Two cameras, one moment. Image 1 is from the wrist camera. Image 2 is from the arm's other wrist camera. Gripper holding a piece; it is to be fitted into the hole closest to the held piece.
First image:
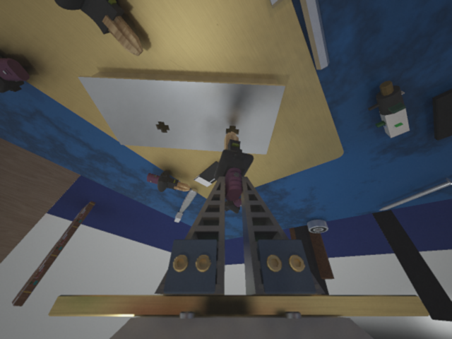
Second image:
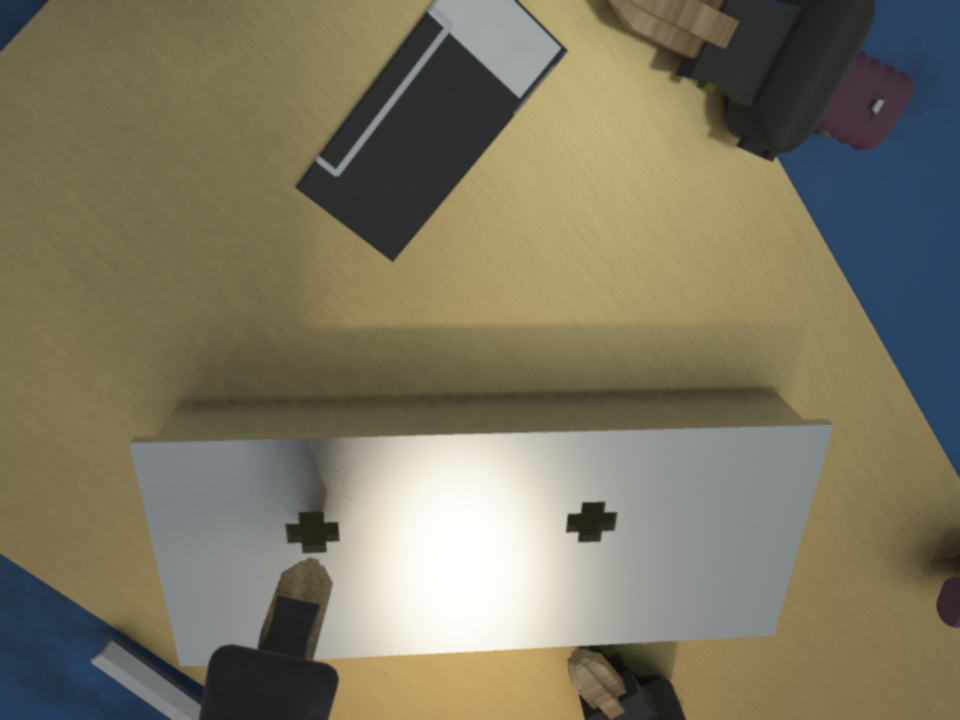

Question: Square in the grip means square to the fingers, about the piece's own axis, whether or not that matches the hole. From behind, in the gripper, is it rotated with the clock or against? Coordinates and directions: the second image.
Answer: with
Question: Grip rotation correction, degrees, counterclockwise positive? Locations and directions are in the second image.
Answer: +15°
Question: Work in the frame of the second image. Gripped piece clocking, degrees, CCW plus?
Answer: -15°
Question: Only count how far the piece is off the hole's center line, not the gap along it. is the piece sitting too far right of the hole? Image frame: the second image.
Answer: yes
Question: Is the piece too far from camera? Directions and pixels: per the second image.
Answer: Yes
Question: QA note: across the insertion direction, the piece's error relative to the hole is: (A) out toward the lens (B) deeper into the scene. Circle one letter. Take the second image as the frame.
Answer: B
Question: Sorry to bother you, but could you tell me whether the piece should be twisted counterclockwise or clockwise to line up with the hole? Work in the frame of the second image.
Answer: Counterclockwise
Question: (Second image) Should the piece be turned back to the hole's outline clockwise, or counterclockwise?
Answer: counterclockwise
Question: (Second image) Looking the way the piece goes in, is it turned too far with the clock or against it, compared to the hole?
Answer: With it
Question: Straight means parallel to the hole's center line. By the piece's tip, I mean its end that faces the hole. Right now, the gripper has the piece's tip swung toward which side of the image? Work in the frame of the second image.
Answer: Right
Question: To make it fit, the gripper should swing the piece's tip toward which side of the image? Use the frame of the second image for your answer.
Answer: Left
